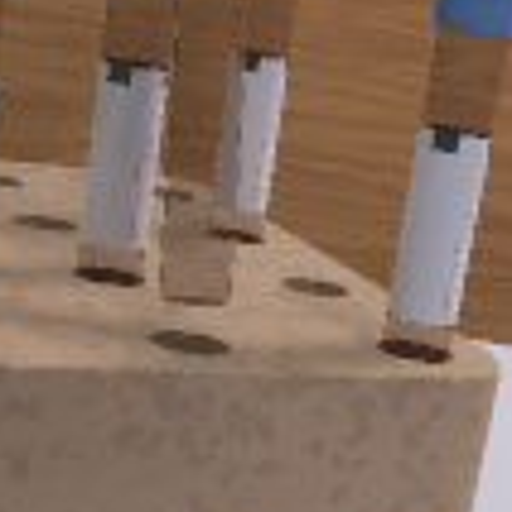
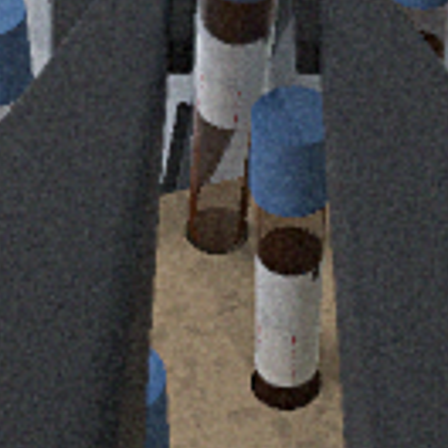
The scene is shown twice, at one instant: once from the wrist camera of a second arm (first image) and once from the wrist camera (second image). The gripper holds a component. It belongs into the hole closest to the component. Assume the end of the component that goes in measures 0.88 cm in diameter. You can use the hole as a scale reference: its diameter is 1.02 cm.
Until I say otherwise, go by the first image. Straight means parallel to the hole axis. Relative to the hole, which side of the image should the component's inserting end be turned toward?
Left

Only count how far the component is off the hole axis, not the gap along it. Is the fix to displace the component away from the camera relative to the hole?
No

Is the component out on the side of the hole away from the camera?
Yes

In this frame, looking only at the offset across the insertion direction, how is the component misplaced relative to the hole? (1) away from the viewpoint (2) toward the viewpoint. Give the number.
1

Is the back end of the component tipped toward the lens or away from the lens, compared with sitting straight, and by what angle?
Away from the lens, 22°

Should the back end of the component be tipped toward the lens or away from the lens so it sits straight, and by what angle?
Toward the lens, 22°
